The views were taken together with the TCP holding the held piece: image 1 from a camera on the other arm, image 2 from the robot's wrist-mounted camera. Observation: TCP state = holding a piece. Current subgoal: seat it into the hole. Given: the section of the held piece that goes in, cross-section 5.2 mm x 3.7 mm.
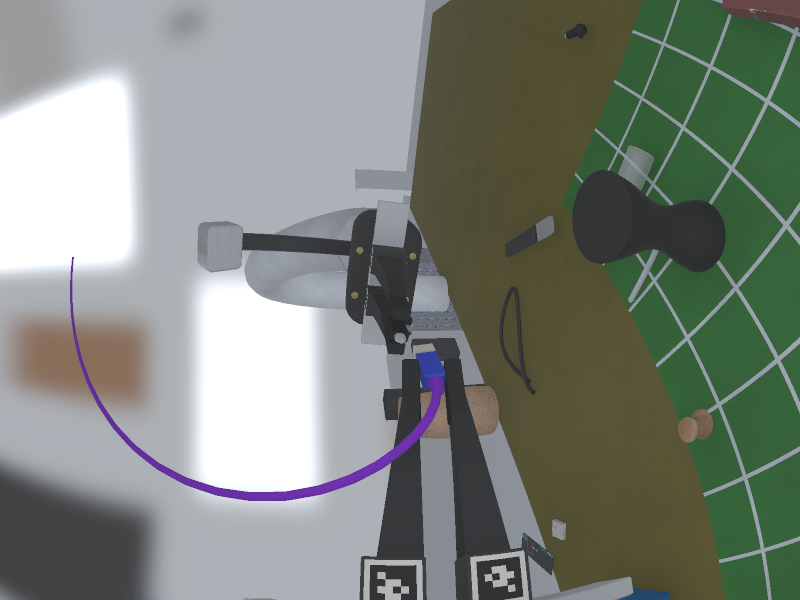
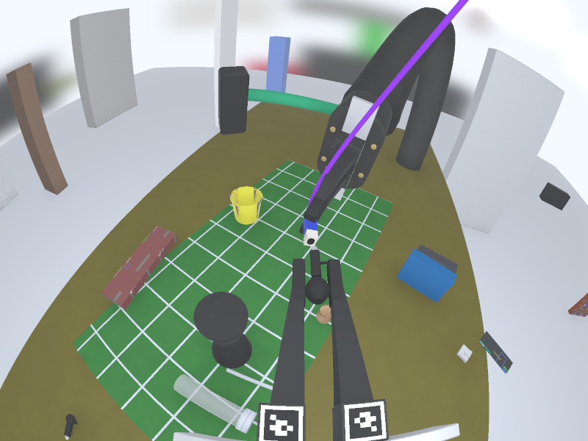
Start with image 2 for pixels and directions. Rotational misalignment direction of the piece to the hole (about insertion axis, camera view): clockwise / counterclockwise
counterclockwise
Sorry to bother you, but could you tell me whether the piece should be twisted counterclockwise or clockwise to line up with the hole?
Clockwise
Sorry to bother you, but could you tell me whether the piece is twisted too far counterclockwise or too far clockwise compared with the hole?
Counterclockwise
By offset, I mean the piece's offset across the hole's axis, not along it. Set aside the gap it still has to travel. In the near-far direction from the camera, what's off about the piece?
It's too near the camera.
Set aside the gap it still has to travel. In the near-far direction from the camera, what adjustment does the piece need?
Move it farther from the camera.
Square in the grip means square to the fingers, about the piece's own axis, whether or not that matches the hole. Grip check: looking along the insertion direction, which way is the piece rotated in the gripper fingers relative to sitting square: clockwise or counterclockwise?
Counterclockwise
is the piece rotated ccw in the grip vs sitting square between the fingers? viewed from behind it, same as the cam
yes
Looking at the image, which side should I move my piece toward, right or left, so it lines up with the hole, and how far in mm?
Left, 2.0 mm
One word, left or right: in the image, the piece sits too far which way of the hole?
right
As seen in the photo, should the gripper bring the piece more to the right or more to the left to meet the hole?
It should bring it more to the left.
